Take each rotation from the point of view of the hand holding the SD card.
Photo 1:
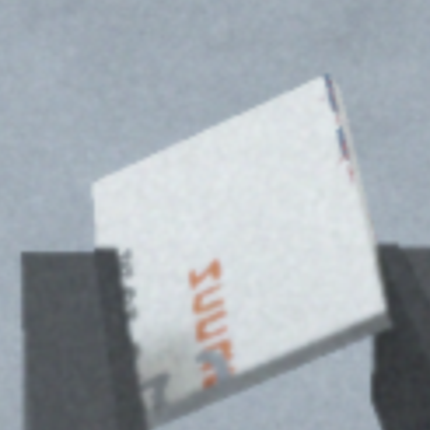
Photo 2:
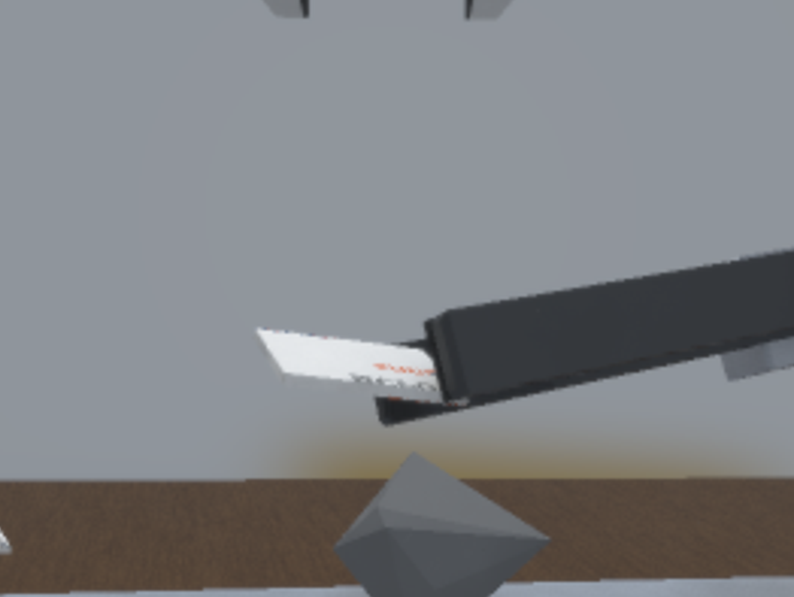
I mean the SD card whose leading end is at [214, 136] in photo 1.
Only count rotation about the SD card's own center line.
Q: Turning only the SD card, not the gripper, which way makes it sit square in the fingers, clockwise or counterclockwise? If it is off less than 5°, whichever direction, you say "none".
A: Clockwise
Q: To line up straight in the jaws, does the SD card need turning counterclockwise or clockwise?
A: Clockwise
